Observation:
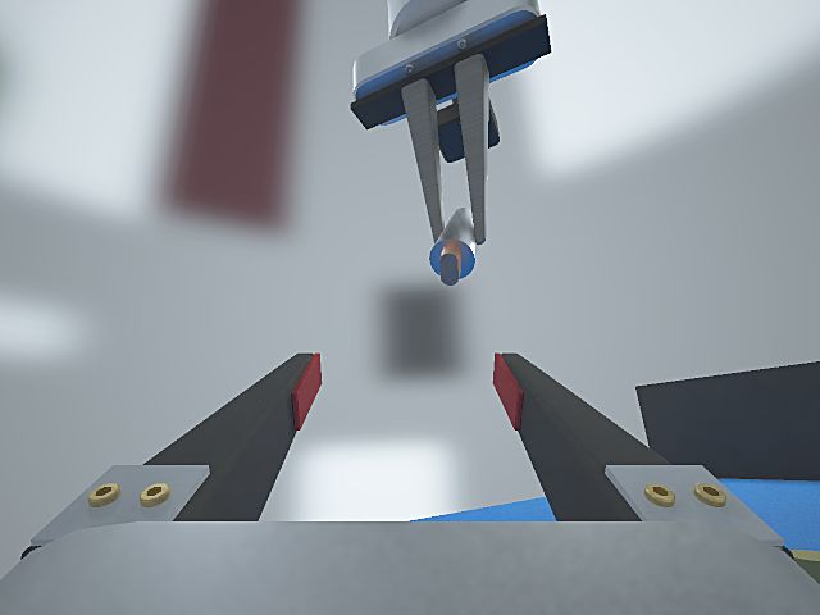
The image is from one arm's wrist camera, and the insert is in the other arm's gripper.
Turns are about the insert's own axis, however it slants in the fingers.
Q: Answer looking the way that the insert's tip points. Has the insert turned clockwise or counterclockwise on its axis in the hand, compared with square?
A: counterclockwise
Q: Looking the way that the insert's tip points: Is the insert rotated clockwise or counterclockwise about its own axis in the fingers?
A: counterclockwise
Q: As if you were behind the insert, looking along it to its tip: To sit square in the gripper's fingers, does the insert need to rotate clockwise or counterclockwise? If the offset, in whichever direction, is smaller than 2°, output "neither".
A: clockwise
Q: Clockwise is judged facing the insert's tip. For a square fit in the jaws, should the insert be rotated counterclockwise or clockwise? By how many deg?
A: counterclockwise, 17°
